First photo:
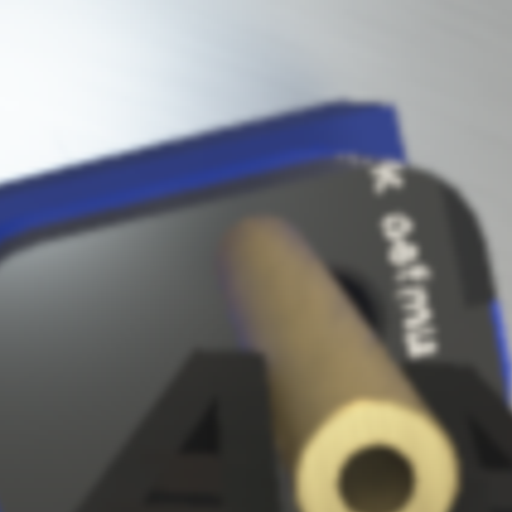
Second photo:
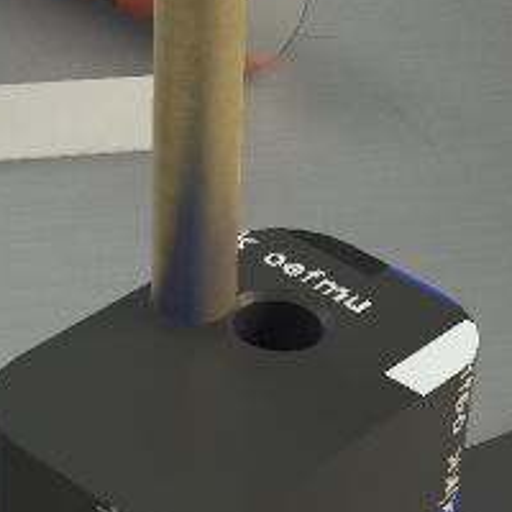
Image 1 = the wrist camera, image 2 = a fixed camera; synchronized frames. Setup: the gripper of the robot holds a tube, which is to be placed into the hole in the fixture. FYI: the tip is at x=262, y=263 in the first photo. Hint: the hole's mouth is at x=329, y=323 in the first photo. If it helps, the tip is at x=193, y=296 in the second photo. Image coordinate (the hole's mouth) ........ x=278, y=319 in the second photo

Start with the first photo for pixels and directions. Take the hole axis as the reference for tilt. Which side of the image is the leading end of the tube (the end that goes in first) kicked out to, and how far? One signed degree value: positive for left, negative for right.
-5°
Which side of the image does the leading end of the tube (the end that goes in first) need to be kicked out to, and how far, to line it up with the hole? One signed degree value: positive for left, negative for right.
5°
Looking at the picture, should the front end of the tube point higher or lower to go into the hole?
lower
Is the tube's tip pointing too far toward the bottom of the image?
No
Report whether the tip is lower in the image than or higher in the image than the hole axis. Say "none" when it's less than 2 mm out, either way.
higher
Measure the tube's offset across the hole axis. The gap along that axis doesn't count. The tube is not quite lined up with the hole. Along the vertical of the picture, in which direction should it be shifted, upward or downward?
Downward
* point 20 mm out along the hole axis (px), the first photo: x=393, y=365
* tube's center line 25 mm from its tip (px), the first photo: x=296, y=328
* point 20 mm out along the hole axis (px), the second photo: x=297, y=119
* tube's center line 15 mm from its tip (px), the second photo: x=196, y=156
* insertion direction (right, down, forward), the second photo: [-0.04, 0.90, 0.44]
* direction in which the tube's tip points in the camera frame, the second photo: [0.01, 0.85, 0.53]
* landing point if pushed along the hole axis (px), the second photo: x=192, y=308
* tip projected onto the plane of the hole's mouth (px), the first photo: x=259, y=261
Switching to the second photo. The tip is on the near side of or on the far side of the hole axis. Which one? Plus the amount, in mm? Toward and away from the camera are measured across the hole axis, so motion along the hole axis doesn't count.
0 mm
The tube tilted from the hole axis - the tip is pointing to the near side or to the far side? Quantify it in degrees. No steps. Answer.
6° to the far side
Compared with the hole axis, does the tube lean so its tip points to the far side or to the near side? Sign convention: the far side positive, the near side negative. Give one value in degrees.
6
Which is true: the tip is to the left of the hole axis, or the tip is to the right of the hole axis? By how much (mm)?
7 mm left
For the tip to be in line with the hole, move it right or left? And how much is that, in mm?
7 mm right
